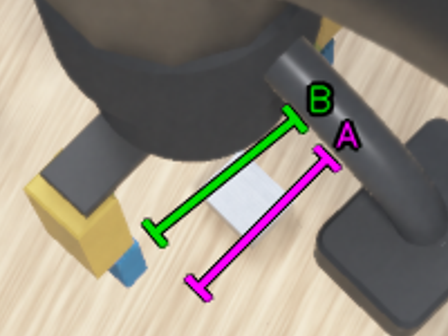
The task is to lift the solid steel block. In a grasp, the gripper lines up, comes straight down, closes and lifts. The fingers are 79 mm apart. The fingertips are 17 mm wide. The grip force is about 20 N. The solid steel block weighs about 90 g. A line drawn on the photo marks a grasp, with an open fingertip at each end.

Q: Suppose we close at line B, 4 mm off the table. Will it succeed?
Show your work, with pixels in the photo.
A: Open fingertips: (154, 233) and (295, 119)
Way in: clear.
The fingers overlap it by 10 mm from their tips.
Width at the pads: 26 mm
Once gripped, the pads press on it head-on.
Weight: about 90 g
Center of mass: (246, 199), 13 mm horizontally from the middle of where it's gripped
The pads can hold that.
Answer: Yes
